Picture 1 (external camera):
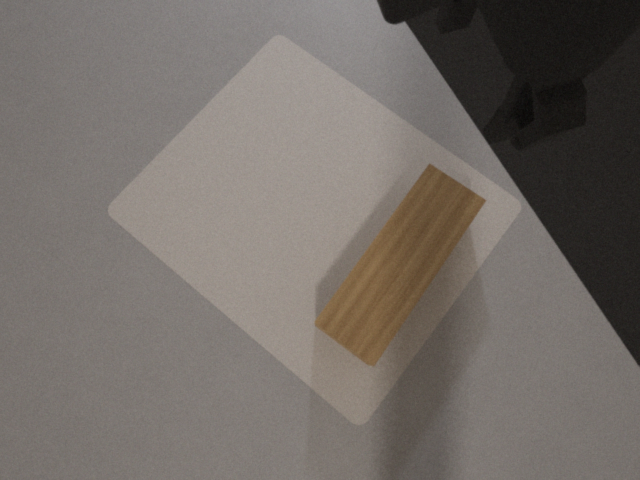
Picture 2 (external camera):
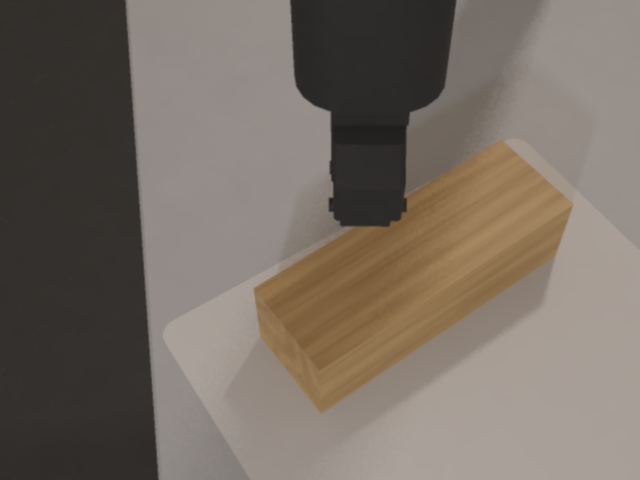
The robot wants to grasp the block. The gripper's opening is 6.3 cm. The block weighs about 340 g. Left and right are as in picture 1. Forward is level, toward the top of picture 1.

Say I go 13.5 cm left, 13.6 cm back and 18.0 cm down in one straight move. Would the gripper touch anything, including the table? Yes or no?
No
